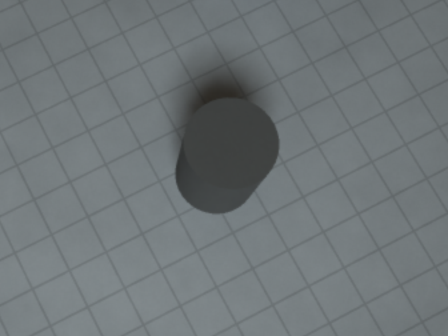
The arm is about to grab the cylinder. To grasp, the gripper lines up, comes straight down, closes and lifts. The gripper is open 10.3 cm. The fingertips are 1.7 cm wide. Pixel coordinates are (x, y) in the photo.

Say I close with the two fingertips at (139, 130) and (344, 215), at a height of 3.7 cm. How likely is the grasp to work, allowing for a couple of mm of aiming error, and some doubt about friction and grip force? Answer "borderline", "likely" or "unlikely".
likely
